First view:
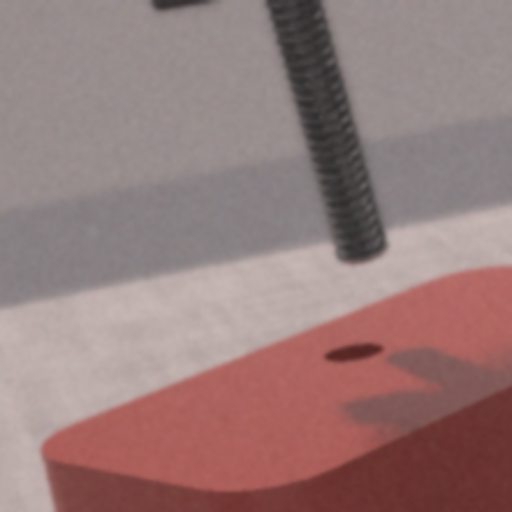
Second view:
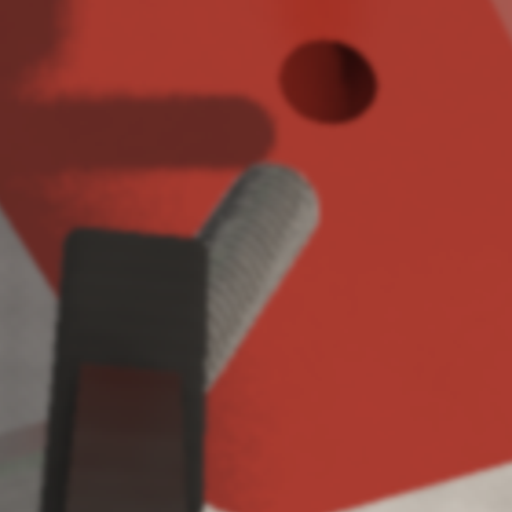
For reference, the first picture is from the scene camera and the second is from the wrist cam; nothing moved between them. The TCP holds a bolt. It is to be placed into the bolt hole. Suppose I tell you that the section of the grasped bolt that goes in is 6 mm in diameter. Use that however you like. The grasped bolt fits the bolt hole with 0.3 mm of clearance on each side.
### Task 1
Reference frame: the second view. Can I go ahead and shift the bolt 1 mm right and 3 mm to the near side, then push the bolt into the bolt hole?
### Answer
Not yet. Tilt the bolt's tail end 10° right and 6° to the far side, pivoting on its tip. Then make that move, and slide it straight in.
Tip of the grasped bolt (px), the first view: [363, 252]
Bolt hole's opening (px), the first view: [353, 352]
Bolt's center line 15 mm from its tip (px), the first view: [326, 121]
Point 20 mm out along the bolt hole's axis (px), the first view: [322, 169]
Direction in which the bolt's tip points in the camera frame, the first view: [0.19, 0.82, 0.54]
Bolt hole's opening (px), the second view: [328, 82]
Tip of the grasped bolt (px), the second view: [276, 202]
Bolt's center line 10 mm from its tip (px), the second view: [228, 272]
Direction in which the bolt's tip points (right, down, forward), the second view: [0.26, -0.49, 0.83]
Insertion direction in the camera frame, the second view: [0.12, -0.62, 0.77]
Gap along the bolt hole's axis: 11 mm
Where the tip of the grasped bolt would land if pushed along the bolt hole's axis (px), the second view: [299, 110]
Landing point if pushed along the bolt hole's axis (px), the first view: [379, 351]
